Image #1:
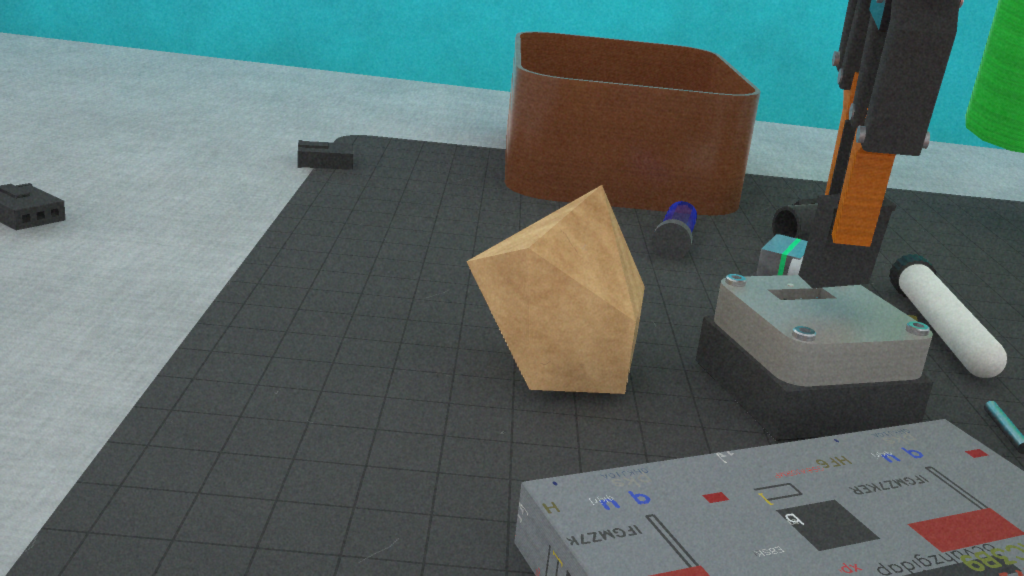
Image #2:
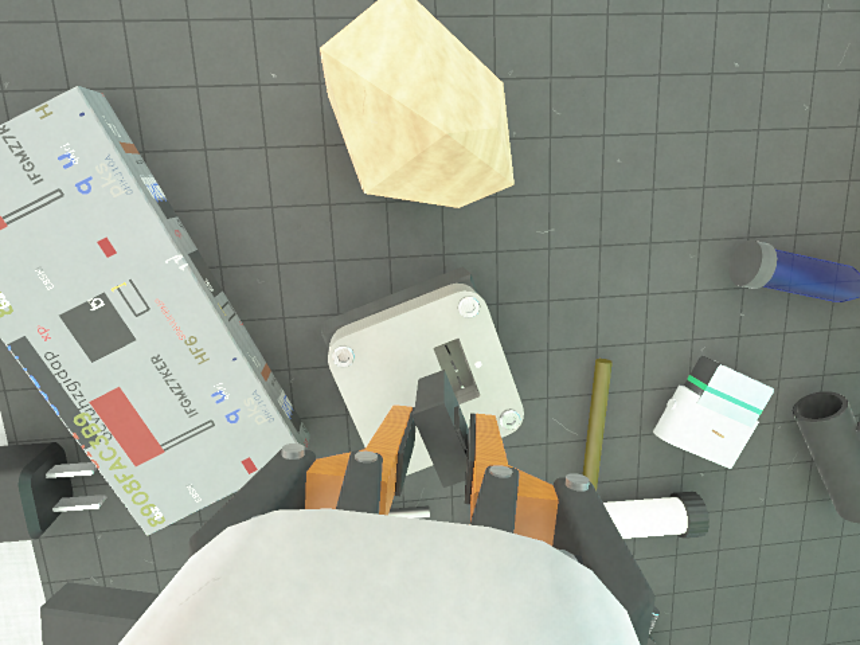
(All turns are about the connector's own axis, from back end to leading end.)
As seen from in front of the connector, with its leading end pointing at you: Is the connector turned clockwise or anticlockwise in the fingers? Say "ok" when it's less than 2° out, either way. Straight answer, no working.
clockwise
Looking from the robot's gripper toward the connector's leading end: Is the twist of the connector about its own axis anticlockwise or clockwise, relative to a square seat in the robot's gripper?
anticlockwise
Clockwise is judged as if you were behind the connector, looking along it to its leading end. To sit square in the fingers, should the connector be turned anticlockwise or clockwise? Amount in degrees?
26° clockwise
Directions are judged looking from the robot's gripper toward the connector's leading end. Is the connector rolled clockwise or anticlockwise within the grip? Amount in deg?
26° anticlockwise
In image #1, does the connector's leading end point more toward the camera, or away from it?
away
